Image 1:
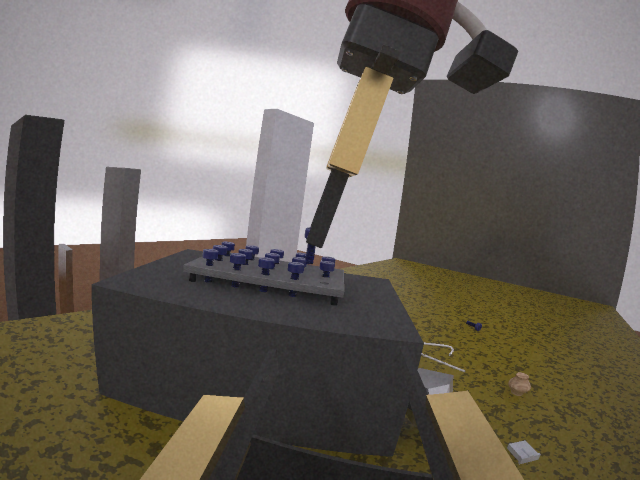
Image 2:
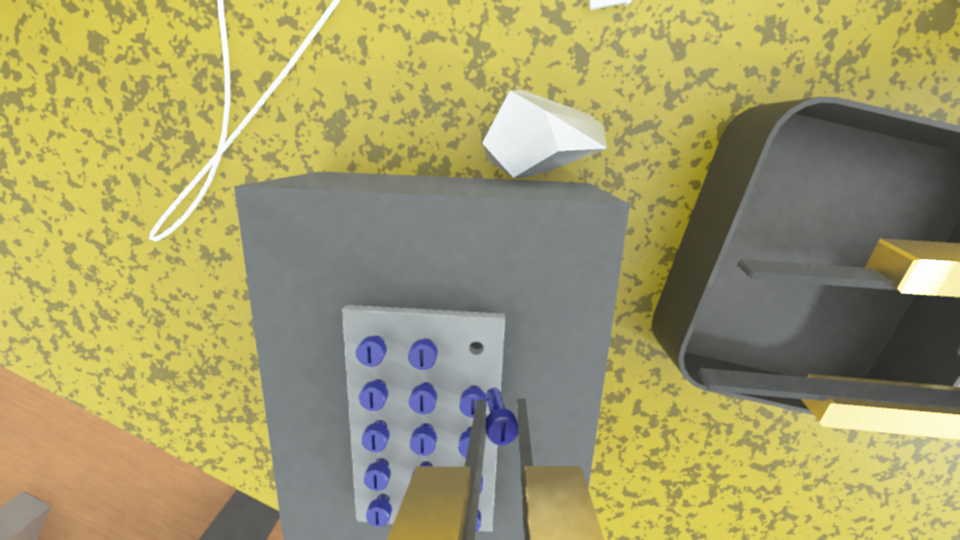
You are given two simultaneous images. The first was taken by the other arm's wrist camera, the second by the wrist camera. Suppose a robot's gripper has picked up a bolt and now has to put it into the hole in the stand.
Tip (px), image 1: (308, 263)
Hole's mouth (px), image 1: (324, 283)
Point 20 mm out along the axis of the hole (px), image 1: (328, 255)
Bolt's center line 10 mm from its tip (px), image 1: (311, 249)
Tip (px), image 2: (493, 393)
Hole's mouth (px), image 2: (476, 348)
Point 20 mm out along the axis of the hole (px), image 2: (472, 373)
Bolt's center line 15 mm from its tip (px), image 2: (499, 416)
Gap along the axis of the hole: 14 mm
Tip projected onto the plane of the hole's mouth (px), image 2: (493, 374)
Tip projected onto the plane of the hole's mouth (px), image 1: (306, 283)

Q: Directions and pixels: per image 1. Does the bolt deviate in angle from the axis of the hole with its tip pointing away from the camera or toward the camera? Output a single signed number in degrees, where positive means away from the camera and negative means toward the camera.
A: +10

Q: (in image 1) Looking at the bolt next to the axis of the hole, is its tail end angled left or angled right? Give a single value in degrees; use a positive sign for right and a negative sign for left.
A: +1

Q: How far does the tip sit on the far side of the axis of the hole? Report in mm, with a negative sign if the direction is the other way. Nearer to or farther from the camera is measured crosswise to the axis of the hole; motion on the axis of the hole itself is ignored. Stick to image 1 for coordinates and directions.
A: -7

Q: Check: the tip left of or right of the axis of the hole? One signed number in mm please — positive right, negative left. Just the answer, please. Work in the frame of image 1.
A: -12

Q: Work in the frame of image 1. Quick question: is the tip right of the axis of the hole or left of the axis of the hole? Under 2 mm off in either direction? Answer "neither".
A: Left
